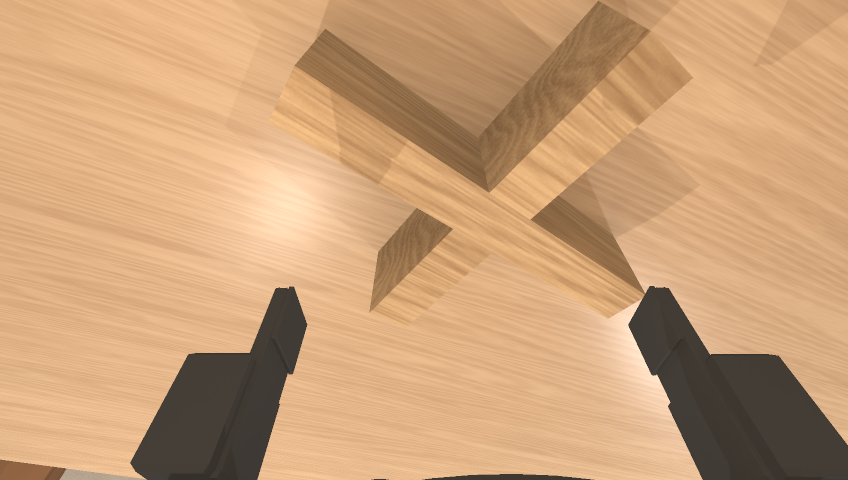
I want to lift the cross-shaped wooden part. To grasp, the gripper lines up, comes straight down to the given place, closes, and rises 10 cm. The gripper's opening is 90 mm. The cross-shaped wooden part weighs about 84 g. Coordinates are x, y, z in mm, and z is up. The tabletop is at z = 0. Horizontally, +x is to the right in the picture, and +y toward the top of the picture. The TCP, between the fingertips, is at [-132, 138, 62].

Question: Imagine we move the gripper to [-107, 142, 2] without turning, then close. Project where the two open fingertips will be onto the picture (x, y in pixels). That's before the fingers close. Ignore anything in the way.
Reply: [405, 177] and [644, 176]

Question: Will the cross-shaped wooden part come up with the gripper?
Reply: Yes

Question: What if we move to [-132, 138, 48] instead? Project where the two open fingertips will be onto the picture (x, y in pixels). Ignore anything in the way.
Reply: [312, 269] and [618, 269]

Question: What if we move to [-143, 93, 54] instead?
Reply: [302, 368] and [551, 369]
